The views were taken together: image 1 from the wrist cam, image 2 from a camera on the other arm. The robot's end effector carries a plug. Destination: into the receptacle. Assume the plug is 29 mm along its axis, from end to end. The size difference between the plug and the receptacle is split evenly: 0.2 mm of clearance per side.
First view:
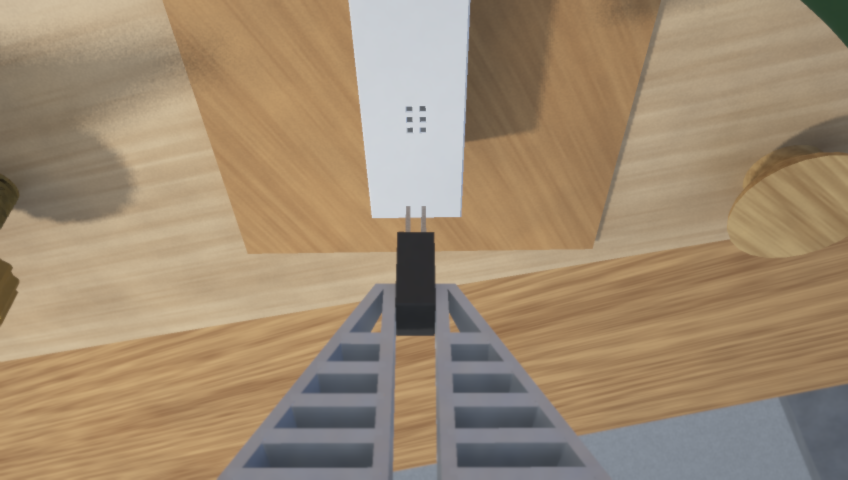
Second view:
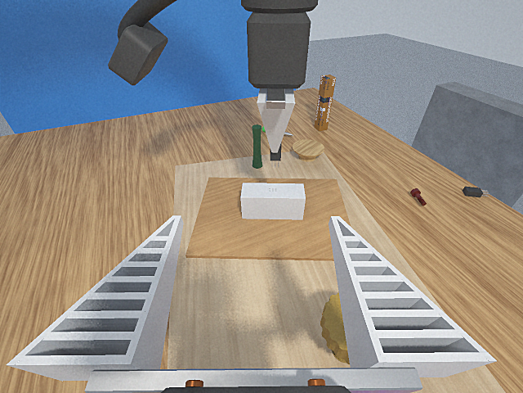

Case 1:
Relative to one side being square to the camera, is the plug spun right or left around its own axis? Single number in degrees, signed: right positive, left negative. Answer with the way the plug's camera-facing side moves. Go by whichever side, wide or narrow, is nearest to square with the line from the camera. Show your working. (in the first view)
Across its tip, its midline runs from (406, 218) to (425, 218)
Square to the camera, that would run from (406, 218) to (425, 218)
So it's rolled about 0°
Answer: 0
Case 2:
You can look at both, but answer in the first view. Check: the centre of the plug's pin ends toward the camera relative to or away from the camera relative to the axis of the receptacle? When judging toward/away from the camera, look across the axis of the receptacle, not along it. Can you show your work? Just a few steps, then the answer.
The first view: tip at (415, 218), receptacle at (416, 119)
The second view: tip at (275, 166), receptacle at (272, 189)
Let g be the gap along the axis, d the offset away from the first view's camera, and s the offset to the right in the first view
s ≈ 0.0 mm
In the first view it looks 22.4 mm out along the axis: 0.61 g + 0.79 d = 22.4
In the second view it looks 1.9 mm across the axis (right is positive): 1.0 d + 0.01 s = 1.9
Solving: g = 34.3 mm, d = 1.9 mm
Answer: away
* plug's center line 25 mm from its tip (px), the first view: (415, 306)
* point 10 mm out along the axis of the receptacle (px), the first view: (416, 144)
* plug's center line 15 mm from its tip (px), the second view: (275, 154)
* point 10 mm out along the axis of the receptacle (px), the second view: (272, 183)
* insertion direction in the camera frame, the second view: [0.00, 0.76, 0.65]
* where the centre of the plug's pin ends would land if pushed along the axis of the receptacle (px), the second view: (274, 189)
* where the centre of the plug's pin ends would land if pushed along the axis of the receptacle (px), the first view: (416, 125)
